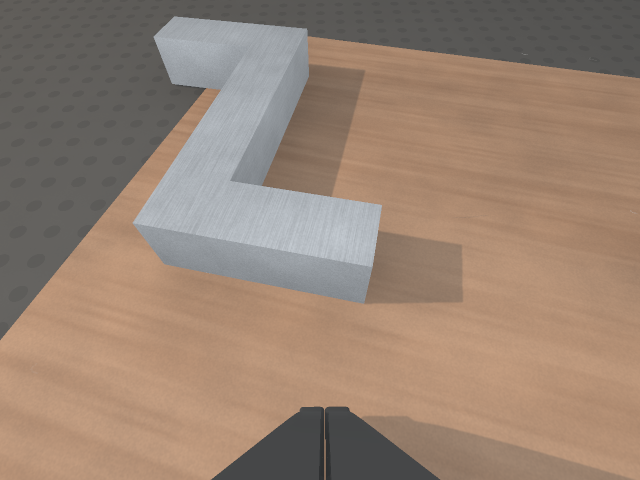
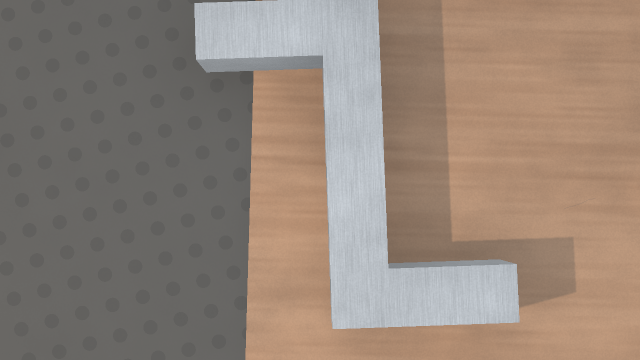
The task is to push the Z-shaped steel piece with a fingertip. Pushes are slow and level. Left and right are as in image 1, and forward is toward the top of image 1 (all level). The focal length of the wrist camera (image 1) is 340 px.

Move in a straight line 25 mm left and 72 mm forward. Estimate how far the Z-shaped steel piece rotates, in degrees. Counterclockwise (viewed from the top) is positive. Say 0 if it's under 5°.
0

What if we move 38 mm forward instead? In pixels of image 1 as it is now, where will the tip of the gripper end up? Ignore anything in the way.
(323, 293)
